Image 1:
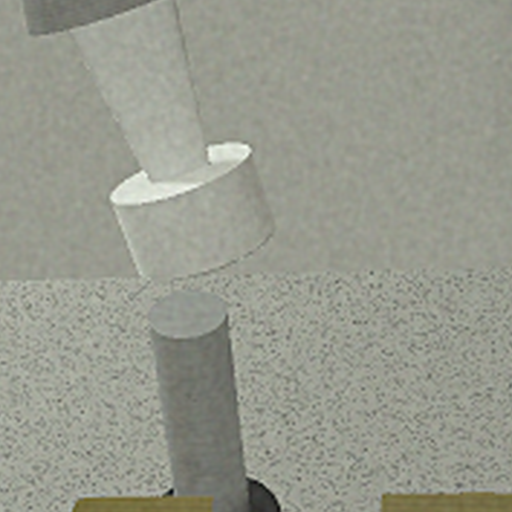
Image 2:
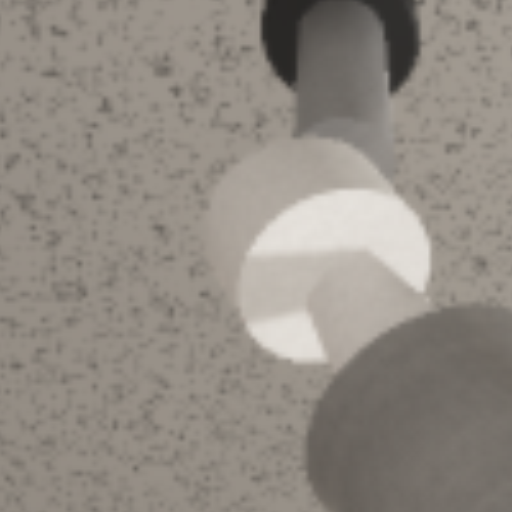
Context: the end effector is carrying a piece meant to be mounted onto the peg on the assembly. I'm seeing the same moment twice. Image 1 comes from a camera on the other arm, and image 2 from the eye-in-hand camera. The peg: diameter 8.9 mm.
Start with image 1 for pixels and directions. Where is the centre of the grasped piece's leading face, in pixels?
[208, 250]

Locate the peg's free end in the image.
[187, 313]

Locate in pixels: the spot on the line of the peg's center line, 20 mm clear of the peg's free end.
[167, 160]

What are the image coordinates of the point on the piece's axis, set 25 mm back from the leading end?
[127, 30]

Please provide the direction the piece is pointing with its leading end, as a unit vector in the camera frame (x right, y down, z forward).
[0.31, 0.90, 0.30]

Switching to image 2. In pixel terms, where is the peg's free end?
[344, 165]

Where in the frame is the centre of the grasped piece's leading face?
[296, 221]

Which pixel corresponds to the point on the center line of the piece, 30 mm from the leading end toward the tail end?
[451, 439]

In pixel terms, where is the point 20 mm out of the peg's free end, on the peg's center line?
[346, 279]

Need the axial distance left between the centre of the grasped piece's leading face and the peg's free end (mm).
9.6 mm

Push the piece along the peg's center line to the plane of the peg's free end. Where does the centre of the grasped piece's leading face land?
[299, 170]

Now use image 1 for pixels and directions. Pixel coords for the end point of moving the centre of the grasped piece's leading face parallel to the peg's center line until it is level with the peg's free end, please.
[217, 321]

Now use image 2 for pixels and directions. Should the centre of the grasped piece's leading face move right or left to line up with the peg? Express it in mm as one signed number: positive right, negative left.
3.8

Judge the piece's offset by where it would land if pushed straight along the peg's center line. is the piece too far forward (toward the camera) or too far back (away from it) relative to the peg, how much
too far back, 0.7 mm

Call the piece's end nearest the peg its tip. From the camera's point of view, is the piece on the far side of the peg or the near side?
The far side

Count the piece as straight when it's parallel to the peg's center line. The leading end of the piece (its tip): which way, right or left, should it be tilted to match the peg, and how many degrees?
Right, 21°

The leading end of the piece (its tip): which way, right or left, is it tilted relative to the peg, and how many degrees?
Left, 21°

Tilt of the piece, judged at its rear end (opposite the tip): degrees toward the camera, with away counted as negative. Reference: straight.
-3°

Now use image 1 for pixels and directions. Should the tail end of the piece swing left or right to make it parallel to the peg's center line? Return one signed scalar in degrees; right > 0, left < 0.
13

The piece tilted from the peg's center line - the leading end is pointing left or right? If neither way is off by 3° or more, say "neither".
right
